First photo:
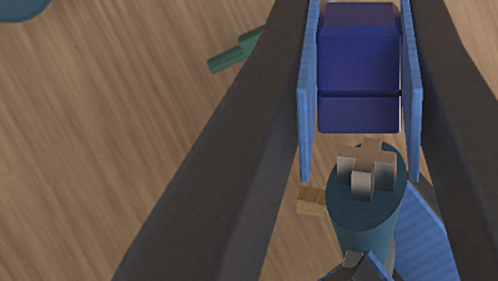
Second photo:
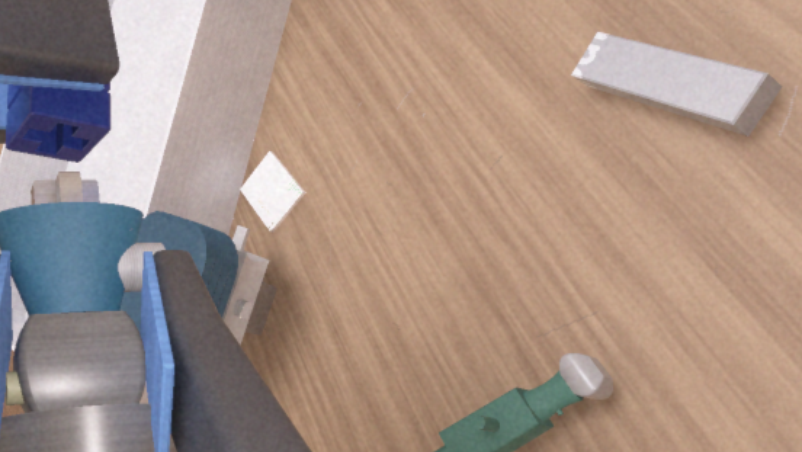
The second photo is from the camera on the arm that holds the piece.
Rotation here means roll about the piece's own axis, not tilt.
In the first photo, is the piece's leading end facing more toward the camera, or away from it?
Toward

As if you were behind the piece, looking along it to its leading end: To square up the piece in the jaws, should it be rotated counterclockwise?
Yes

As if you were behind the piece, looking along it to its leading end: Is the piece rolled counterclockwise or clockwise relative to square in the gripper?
Clockwise

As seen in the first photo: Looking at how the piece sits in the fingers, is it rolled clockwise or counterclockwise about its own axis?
Counterclockwise
